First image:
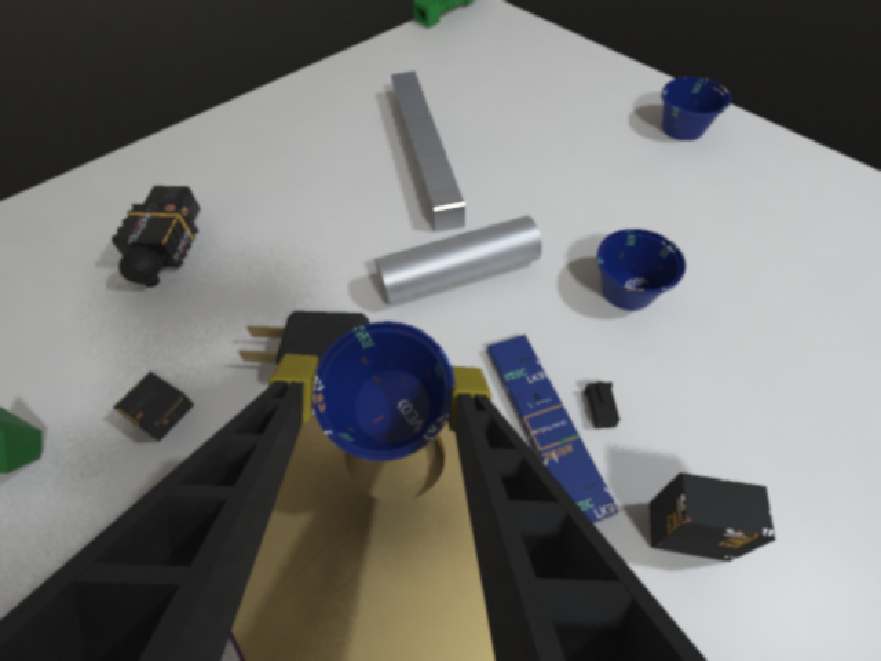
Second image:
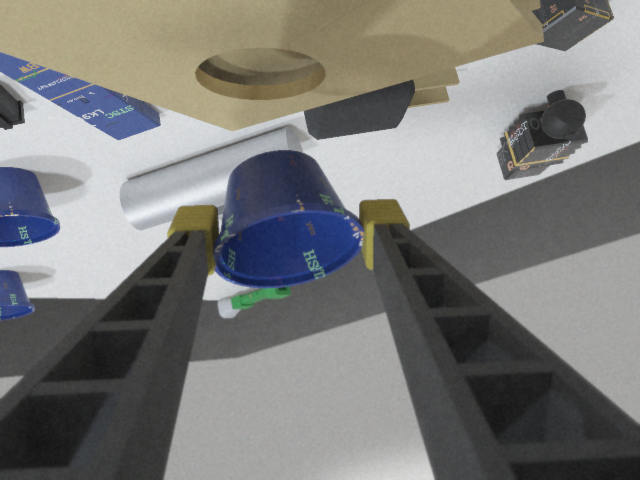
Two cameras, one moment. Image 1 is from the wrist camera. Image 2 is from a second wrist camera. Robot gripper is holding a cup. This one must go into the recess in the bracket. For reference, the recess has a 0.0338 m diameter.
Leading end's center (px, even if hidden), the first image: (392, 406)
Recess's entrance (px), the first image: (395, 453)
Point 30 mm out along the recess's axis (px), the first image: (402, 403)
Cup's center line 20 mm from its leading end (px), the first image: (384, 388)
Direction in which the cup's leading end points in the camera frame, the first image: [0.04, 0.36, 0.93]
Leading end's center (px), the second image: (274, 179)
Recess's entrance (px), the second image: (261, 76)
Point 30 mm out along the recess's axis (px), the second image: (264, 188)
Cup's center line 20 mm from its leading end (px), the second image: (288, 246)
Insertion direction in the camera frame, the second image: [-0.04, -0.99, 0.15]
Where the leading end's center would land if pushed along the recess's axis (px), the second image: (271, 76)
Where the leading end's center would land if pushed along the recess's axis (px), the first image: (387, 451)
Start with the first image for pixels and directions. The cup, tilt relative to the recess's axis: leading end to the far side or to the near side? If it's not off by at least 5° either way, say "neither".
Far side
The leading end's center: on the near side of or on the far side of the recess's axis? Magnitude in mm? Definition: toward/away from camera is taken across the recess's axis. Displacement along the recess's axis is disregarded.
0 mm
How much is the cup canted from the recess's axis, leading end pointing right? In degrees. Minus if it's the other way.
+7
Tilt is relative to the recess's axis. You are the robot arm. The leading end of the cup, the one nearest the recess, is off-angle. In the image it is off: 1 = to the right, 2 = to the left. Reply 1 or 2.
1
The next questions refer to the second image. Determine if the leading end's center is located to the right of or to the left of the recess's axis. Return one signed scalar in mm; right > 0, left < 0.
+3
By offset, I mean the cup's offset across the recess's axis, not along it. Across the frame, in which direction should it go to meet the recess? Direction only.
left
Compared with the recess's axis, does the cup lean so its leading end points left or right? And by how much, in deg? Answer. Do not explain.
Left, 8°
